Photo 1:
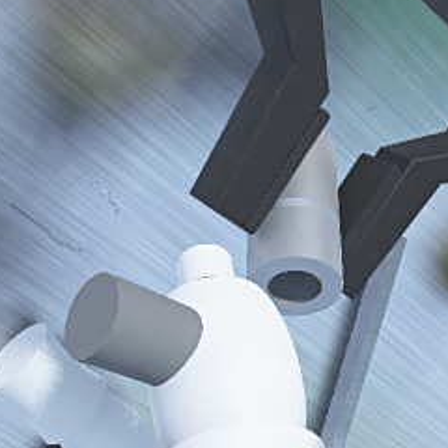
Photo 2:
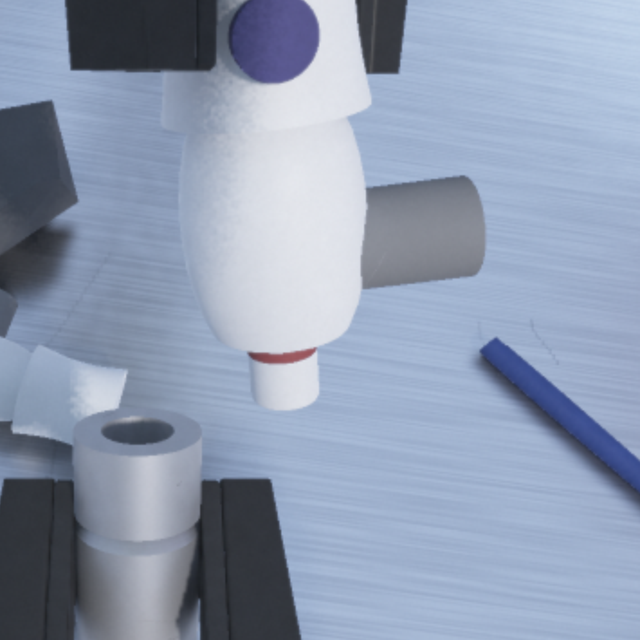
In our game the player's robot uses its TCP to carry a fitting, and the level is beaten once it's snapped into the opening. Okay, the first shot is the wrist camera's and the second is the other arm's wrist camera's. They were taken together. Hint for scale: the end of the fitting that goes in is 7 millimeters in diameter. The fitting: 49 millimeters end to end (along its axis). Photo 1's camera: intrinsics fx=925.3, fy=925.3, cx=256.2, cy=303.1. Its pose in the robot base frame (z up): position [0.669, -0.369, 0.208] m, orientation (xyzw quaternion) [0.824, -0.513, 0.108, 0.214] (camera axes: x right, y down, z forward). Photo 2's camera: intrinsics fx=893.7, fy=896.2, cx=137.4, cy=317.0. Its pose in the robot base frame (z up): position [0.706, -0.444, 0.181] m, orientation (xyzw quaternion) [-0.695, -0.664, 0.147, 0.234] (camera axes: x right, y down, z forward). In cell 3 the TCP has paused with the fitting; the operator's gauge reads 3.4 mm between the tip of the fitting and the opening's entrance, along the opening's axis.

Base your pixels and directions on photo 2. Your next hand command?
Tilt the fitting's tail end 7 degrees right and 8 degrees away from the camera, pivoting on its tip. Move the fitting 15.3 mm left and 2.7 mm toward the camera. Then guide it straight in.
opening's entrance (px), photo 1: (294, 287)
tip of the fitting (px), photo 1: (203, 261)
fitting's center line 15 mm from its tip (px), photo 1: (220, 357)
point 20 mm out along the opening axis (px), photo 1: (296, 413)
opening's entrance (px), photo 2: (137, 430)
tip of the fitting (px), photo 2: (285, 395)
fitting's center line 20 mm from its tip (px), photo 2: (271, 210)
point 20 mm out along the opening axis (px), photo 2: (137, 240)
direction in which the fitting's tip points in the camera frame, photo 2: [0.13, 0.92, 0.37]
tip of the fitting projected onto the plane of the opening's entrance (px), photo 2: (283, 425)
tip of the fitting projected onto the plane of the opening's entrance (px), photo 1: (204, 241)
